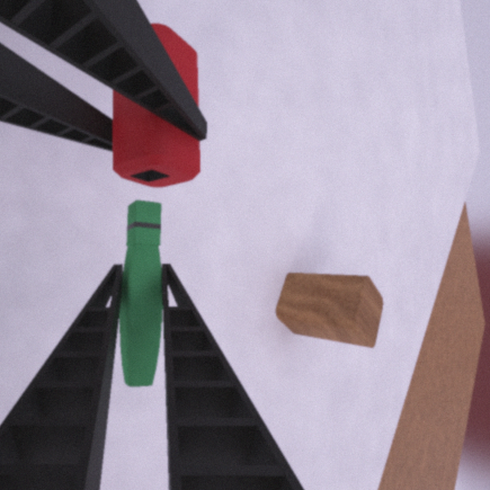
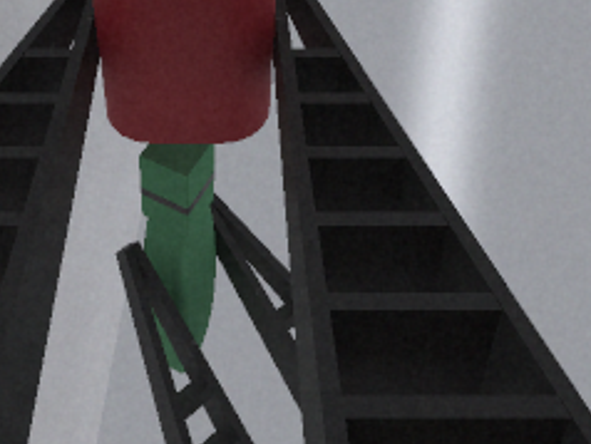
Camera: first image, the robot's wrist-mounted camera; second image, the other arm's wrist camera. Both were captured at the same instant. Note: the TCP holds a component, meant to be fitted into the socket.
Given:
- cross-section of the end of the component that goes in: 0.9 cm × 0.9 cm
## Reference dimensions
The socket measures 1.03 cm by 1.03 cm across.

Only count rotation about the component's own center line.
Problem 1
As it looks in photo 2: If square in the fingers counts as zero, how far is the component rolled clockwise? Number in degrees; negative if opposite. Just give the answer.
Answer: -22

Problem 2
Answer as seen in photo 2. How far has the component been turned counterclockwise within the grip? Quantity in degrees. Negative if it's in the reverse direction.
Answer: 22

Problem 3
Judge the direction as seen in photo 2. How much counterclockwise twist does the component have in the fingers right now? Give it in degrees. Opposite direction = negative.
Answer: 22

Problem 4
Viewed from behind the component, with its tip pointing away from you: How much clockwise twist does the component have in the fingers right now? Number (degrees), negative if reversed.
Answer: 22
